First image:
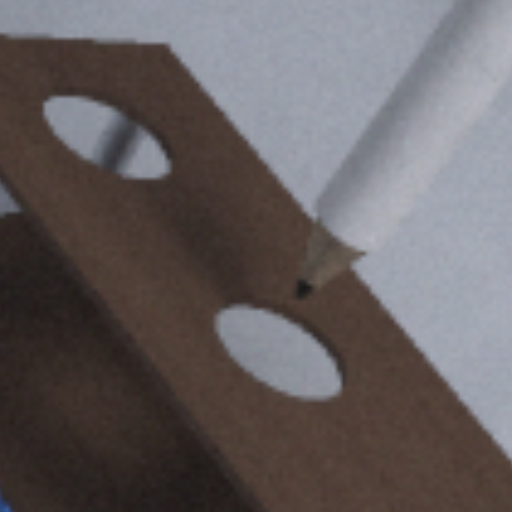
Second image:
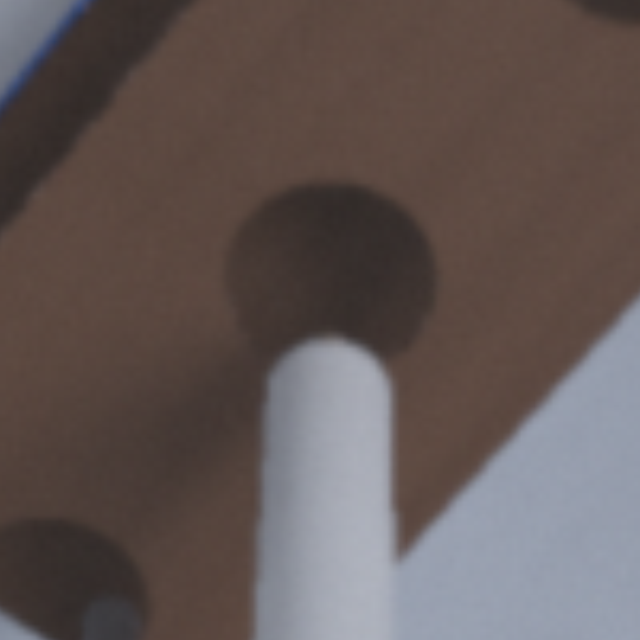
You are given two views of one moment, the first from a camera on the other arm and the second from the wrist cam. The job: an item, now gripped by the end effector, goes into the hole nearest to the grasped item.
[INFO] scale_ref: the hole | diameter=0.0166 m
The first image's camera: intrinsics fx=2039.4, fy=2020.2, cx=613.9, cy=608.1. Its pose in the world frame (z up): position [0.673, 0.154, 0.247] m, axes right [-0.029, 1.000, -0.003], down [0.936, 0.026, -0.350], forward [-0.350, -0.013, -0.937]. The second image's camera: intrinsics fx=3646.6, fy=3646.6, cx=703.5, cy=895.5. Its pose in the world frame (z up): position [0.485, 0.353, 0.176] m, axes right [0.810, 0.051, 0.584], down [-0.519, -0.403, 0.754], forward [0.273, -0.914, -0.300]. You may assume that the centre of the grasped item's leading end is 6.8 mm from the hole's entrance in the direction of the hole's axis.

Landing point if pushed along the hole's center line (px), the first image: [270, 339]
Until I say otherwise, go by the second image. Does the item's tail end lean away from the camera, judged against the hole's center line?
No
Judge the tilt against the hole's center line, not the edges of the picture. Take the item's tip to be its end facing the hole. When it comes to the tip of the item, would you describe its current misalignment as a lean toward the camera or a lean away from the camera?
Away
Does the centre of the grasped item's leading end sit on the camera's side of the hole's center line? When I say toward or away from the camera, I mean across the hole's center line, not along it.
No
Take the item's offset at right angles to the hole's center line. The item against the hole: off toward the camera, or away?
away
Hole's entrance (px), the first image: [282, 347]
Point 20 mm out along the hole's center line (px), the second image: [336, 397]
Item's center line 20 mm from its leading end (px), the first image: [391, 166]
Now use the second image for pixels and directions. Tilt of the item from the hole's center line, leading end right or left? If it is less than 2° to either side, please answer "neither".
neither
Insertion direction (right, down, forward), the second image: [-0.11, -0.56, 0.82]
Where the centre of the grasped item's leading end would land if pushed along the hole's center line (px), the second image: [327, 299]
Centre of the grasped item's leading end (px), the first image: [297, 297]
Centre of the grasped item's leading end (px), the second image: [329, 337]
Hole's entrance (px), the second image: [330, 281]
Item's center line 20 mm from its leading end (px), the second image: [327, 446]
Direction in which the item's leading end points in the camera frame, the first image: [-0.58, 0.64, 0.50]
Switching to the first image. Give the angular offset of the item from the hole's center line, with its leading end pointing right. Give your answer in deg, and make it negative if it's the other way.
-3
